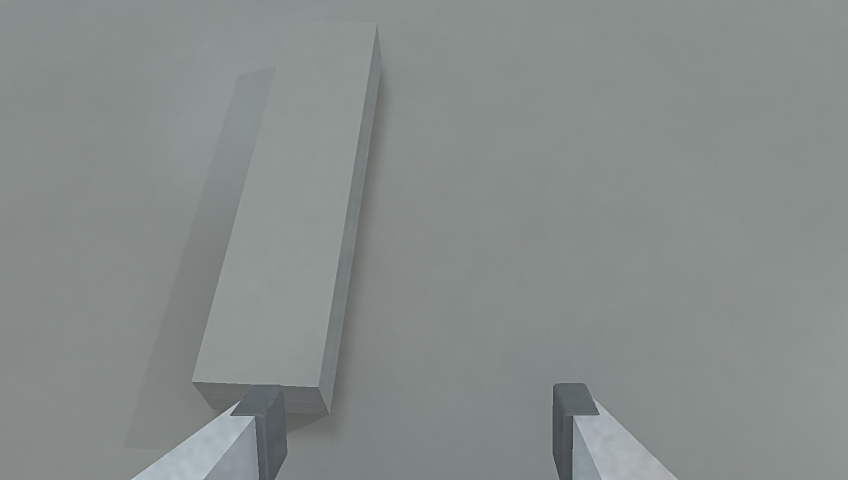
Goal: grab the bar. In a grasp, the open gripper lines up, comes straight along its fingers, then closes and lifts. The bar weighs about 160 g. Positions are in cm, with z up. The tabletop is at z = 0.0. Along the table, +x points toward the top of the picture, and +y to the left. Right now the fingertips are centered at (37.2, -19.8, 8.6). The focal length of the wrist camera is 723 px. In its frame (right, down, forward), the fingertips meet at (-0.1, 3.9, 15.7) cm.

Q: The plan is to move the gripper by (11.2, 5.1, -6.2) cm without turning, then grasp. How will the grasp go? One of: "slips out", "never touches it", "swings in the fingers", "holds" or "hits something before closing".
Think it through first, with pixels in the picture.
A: Open fingertips: (218, 201) and (369, 198)
Their height above the table: 2.5 cm
Way in: clear.
The fingers overlap it by 0.5 cm from their tips.
Width at the pads: 4.1 cm
Once gripped, the pads press on it head-on.
Weight: about 160 g
Center of mass: (305, 189)
The pads can hold that.
Answer: holds

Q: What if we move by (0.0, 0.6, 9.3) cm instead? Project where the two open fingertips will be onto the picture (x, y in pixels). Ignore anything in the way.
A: (70, 123) and (580, 111)

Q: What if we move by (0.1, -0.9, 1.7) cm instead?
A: (314, 383) and (607, 382)
